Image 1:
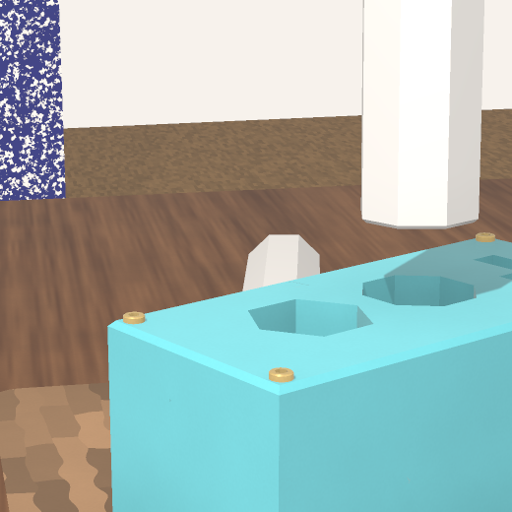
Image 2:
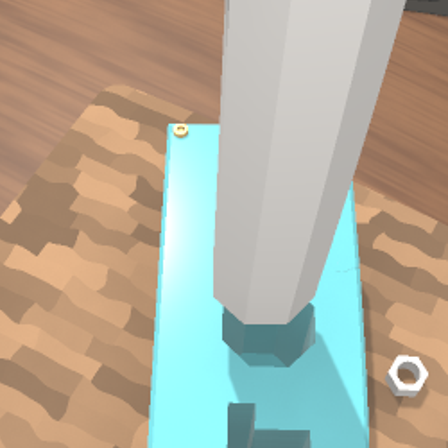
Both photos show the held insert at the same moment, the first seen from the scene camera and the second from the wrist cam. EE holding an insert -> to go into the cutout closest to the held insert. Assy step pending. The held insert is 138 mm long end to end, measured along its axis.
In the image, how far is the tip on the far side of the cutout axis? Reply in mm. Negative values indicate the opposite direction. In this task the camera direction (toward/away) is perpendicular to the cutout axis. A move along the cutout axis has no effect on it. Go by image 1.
-5.8
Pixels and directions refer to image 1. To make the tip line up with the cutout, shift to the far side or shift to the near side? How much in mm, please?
5.8 mm to the far side
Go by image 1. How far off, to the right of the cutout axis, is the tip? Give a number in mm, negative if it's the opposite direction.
-0.6
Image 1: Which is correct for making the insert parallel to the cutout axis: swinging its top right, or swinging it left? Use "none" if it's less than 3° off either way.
none
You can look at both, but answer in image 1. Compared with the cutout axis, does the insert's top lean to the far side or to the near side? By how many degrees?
1° to the far side
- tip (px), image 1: (418, 218)
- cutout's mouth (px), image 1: (418, 290)
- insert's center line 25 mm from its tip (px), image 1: (419, 132)
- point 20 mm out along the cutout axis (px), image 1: (420, 225)
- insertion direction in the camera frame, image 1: [0.04, 0.97, 0.25]
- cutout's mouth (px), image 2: (269, 323)
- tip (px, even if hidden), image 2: (263, 280)
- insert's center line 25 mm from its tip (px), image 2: (270, 241)
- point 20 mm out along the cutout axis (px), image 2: (273, 297)
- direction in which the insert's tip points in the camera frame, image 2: [0.01, 0.40, 0.91]
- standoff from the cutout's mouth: 23.5 mm
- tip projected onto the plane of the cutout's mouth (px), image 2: (258, 311)
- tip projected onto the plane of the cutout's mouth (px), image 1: (416, 295)
